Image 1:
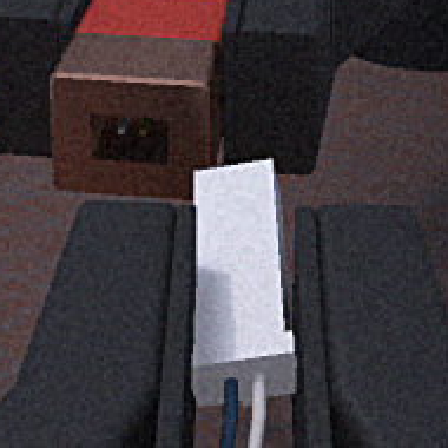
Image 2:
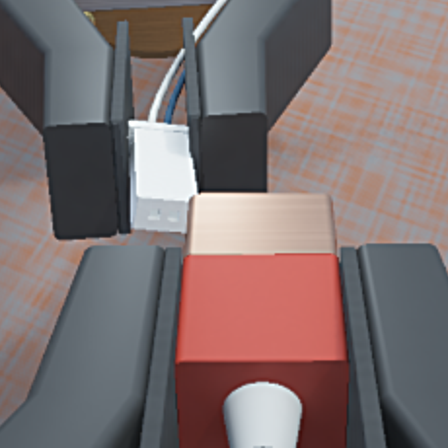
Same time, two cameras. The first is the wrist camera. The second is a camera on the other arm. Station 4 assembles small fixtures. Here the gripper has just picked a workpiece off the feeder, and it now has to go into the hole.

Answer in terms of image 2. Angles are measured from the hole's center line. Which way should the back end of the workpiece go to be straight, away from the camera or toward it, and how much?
Toward the camera, 15 degrees.

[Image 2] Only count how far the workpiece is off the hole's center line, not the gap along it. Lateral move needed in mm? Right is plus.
12.3 mm

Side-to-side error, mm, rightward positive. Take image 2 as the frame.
-12.3 mm

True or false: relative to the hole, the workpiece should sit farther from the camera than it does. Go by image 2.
False

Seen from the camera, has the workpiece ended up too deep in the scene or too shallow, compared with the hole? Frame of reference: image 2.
Too deep

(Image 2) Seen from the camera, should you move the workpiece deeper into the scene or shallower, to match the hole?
Shallower

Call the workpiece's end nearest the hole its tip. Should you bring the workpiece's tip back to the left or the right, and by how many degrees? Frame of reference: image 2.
The left, 7°
